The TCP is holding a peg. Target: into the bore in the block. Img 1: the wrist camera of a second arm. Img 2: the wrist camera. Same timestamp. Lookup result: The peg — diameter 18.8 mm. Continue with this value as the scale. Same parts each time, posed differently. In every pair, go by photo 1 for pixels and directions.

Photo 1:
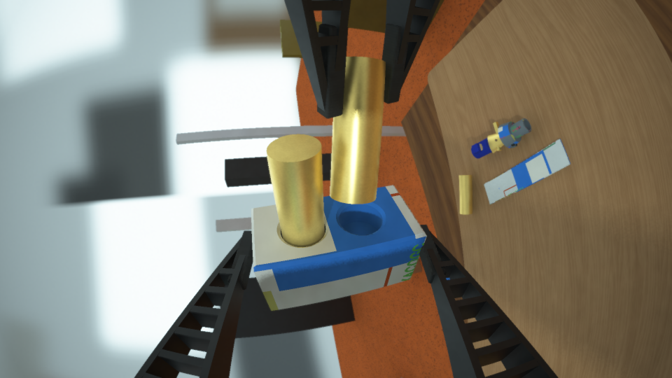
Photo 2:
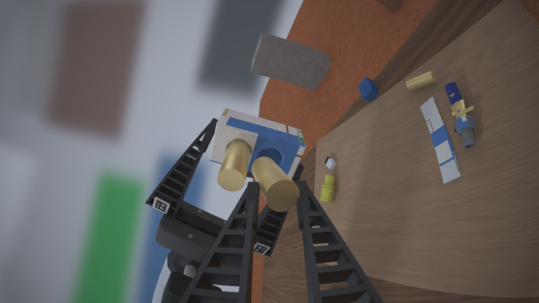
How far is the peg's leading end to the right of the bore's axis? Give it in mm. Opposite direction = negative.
-4.1
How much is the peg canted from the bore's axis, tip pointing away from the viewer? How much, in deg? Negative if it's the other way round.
-22
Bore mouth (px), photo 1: (361, 216)

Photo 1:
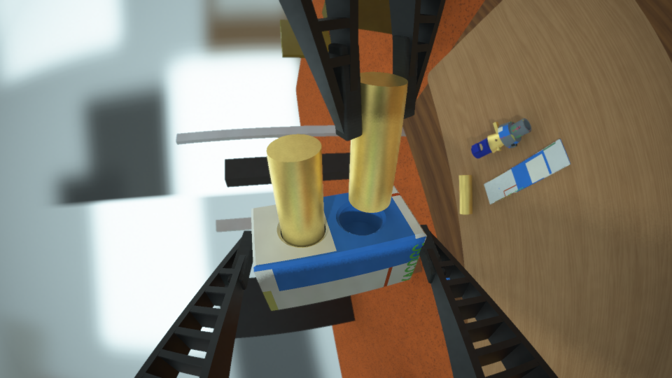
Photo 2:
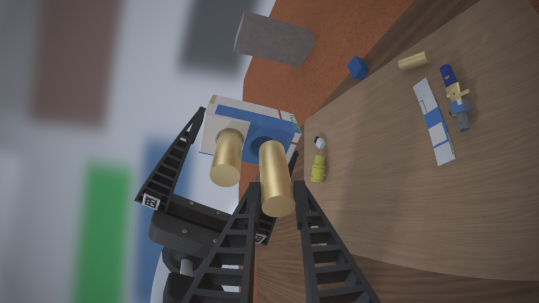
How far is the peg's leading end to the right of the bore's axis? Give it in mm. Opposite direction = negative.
+2.9
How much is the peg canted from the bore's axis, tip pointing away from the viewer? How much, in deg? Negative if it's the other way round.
0
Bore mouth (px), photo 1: (361, 216)

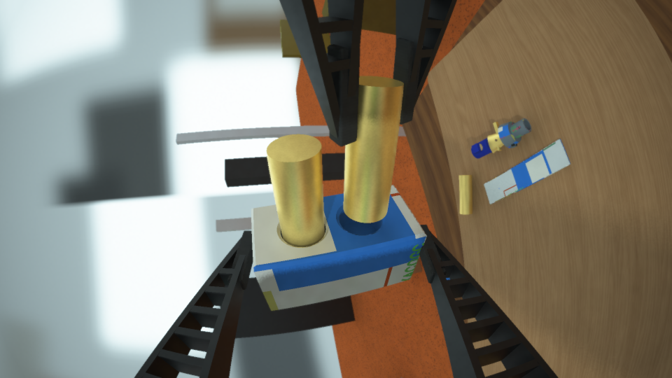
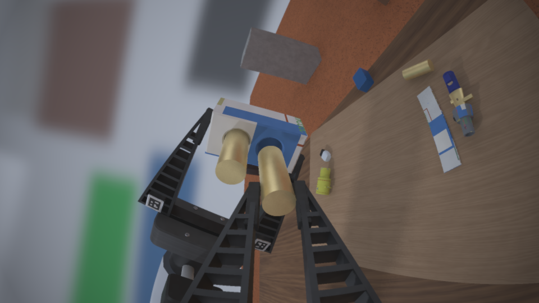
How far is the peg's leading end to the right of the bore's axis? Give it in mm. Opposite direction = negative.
+1.5
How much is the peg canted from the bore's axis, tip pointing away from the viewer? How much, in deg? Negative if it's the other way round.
-5
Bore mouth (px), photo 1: (361, 216)

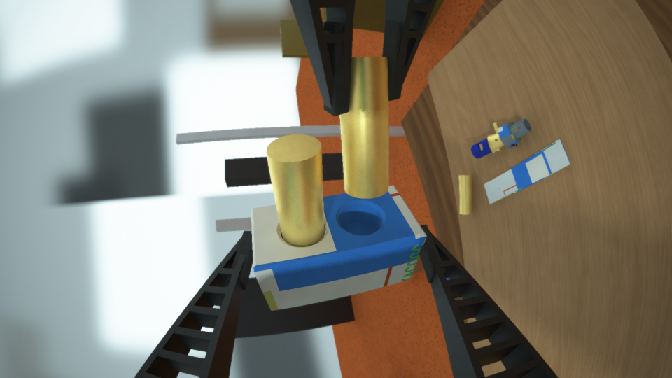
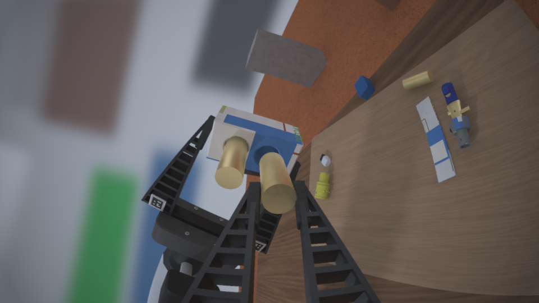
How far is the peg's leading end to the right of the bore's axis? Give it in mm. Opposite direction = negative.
+1.2
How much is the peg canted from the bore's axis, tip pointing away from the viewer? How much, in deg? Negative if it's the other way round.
-12
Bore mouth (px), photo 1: (361, 216)

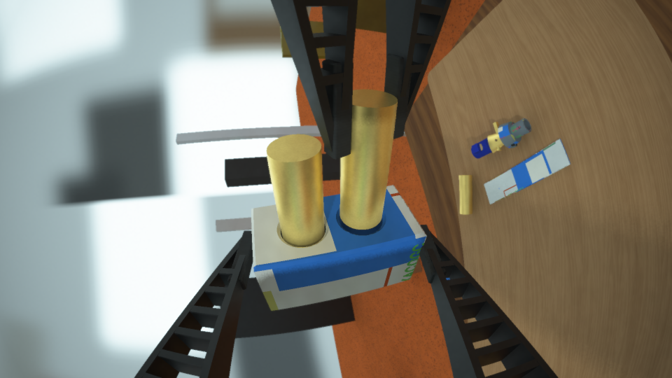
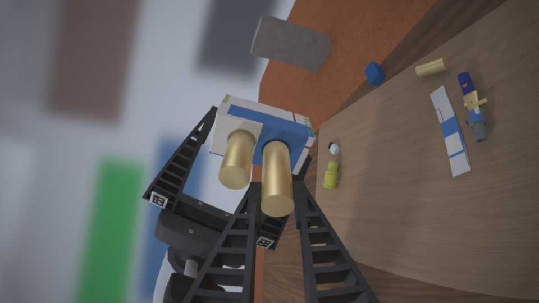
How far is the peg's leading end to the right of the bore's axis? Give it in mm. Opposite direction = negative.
-0.2
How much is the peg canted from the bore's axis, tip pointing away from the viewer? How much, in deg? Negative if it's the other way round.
0
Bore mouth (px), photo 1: (361, 216)

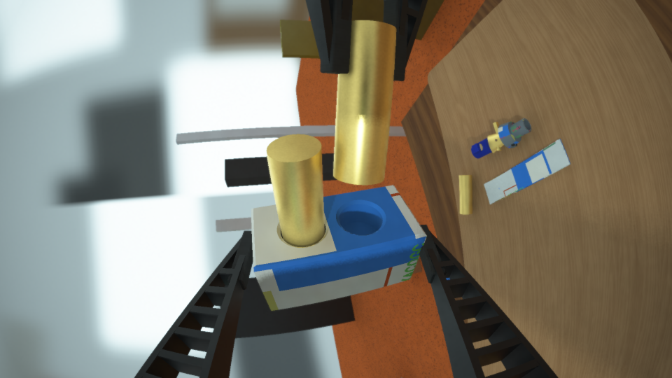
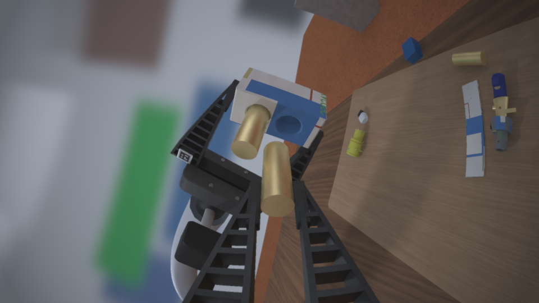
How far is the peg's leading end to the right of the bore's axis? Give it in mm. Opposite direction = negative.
-2.3
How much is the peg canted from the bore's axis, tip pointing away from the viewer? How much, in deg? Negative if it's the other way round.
-18
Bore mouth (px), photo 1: (361, 216)
